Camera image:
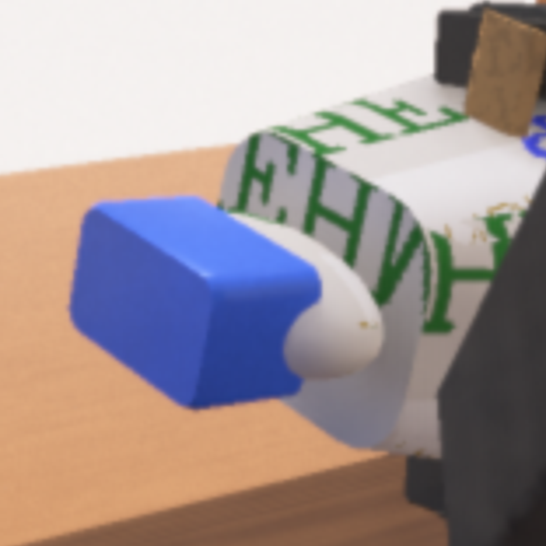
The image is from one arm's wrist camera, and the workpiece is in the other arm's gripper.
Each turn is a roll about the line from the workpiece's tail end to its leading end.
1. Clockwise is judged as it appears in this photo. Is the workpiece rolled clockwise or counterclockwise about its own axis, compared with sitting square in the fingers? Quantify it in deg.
clockwise, 12°
